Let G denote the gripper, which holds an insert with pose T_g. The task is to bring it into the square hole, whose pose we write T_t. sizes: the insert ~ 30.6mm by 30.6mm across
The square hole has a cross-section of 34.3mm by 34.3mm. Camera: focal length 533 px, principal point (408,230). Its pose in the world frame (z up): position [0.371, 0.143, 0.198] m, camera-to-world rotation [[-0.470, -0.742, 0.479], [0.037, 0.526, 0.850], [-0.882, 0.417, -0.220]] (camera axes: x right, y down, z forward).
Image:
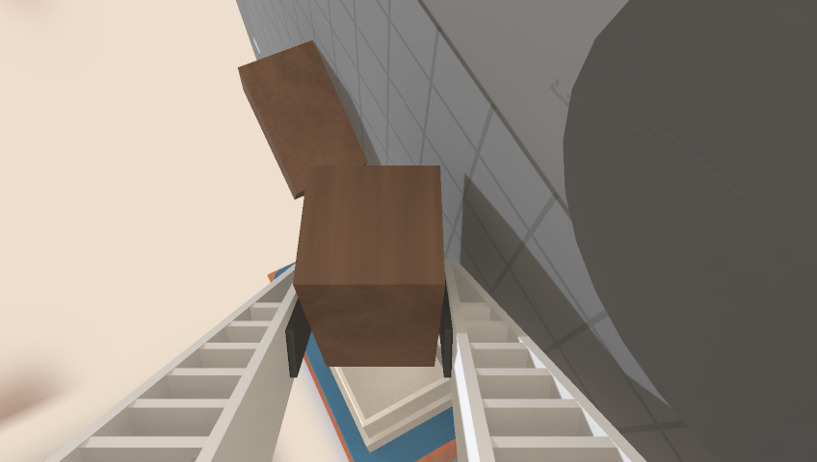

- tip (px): (381,316)
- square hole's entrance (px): (388,351)
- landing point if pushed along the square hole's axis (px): (389,354)
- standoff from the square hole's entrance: 34 mm
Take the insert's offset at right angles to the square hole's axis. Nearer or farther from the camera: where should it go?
farther
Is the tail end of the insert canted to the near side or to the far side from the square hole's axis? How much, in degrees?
0 degrees
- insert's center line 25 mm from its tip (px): (377,278)
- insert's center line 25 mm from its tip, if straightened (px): (374,278)
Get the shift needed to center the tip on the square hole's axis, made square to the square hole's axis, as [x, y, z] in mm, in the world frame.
[1.2, 0.0, 0.0]
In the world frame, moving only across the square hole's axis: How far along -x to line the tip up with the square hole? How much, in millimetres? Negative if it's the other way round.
-1
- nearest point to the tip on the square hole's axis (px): (380,313)
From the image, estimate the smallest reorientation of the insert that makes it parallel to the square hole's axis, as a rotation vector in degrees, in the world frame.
[-2, 0, 0]
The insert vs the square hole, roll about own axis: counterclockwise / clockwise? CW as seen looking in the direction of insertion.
clockwise
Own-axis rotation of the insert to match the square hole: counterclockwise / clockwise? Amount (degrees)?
28 degrees counterclockwise
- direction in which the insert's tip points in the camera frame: [0.00, 0.54, 0.84]
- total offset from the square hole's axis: 1 mm
